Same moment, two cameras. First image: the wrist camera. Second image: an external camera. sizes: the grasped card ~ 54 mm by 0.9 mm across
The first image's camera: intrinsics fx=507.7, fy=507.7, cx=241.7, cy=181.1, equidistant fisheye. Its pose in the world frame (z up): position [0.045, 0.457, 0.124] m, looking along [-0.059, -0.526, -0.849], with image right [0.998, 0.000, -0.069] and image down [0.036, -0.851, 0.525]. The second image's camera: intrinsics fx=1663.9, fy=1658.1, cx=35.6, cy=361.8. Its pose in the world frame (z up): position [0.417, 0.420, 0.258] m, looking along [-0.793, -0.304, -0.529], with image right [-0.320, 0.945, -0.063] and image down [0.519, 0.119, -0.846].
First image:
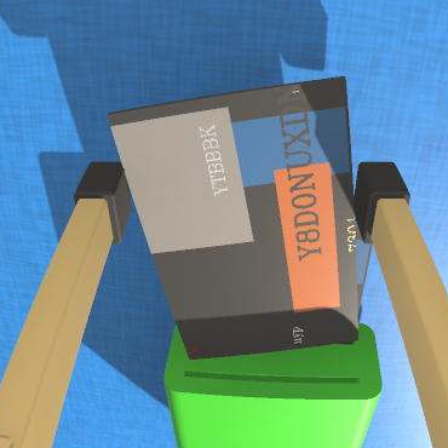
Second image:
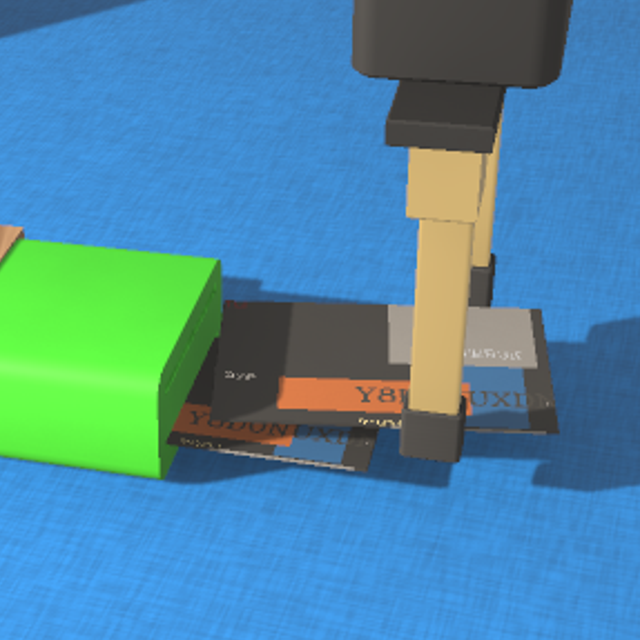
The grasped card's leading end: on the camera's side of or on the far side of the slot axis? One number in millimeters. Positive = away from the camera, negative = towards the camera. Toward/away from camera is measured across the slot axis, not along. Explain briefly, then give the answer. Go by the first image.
The first image: tip at [273, 351], slot at [271, 378]
The second image: tip at [216, 357], slot at [192, 336]
Let g be the gap along the axis, d the offset away from the first image's camera, and s the offset to the right in the first image
s ≈ -0.2 mm
In the first image it looks 8.7 mm out along the axis: 0.59 g + 0.81 d = 8.7
In the second image it looks 7.3 mm out along the axis: 0.98 g + 0.11 d - 0.19 s = 7.3
Solving: g = 6.8 mm, d = 5.8 mm
Answer: 5.8

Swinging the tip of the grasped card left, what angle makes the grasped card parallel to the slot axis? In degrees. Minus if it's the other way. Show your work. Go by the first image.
Tip at [273, 351]
50 mm back along its center line: [248, 225]
If it were straight, that would be at [280, 224]
The difference has a component of 32.0 px left
At about 3.95 px/mm, that's 32.0 / 3.95 = 8.1 mm
Its tail end leans asin(8.1 / 50) = 9° that way, so its tip points right
Answer: 9

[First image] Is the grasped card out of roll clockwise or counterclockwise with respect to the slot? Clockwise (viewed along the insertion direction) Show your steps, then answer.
Across its tip, its midline runs from [193, 358] to [353, 340]
Matched to the slot, that would run from [194, 354] to [354, 344]
So it's rolled about 4° counterclockwise
Answer: Counterclockwise
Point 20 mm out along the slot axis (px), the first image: [274, 338]
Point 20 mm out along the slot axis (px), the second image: [266, 344]
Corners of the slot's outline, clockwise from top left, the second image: [216, 283], [216, 290], [165, 394], [165, 387]
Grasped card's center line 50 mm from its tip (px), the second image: [407, 364]
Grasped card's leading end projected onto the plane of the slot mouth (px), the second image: [192, 354]
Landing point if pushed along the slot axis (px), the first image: [272, 364]
